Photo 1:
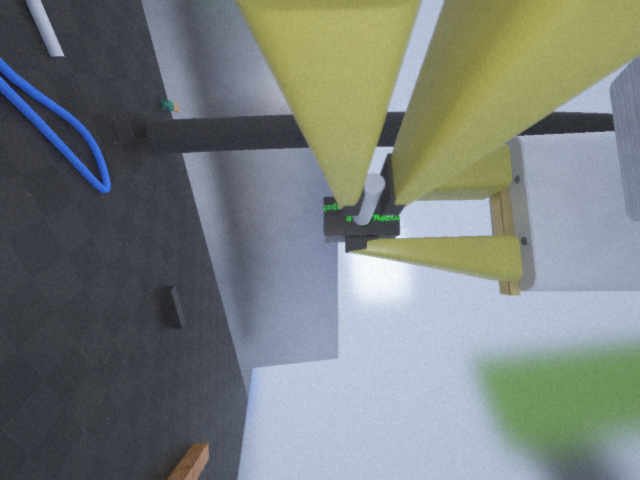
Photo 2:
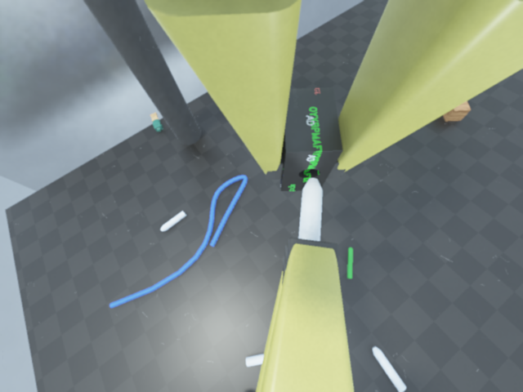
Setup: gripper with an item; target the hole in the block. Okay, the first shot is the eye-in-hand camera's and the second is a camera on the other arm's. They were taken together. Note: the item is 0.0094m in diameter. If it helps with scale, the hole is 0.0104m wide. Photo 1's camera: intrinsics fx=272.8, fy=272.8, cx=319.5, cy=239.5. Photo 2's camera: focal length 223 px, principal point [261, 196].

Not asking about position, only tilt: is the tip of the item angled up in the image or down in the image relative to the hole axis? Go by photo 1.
down
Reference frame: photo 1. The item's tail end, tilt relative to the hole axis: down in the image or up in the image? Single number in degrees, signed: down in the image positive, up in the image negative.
-9
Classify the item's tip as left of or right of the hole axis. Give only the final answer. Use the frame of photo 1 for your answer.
left
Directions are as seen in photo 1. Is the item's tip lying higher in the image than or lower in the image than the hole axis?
lower
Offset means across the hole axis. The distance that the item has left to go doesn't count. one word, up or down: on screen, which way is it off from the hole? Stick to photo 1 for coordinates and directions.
down
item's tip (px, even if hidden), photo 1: [360, 220]
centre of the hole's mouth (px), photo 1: [363, 217]
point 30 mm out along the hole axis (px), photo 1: [372, 204]
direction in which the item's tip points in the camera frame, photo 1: [0.03, 0.28, 0.96]
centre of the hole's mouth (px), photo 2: [309, 173]
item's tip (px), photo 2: [313, 180]
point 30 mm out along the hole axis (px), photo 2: [314, 234]
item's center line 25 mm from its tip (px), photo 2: [309, 229]
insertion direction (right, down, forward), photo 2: [-0.01, -0.94, 0.34]
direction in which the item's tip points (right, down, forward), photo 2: [0.14, -0.93, 0.34]
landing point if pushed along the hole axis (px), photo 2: [312, 175]
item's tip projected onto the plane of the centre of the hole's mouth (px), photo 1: [360, 221]
